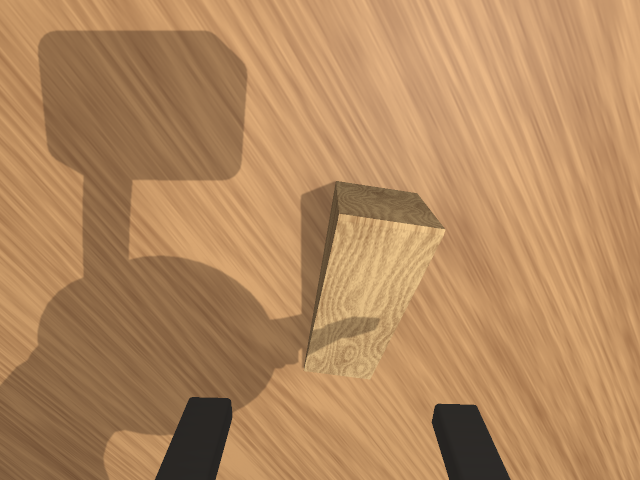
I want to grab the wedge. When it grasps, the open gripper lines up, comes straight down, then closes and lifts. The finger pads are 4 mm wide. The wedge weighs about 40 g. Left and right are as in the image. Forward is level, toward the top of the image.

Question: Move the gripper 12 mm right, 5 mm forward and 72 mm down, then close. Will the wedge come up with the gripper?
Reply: Yes

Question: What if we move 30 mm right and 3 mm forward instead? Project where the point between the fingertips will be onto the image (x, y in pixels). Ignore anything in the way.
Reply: (448, 403)

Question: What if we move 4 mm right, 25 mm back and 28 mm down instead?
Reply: (340, 398)
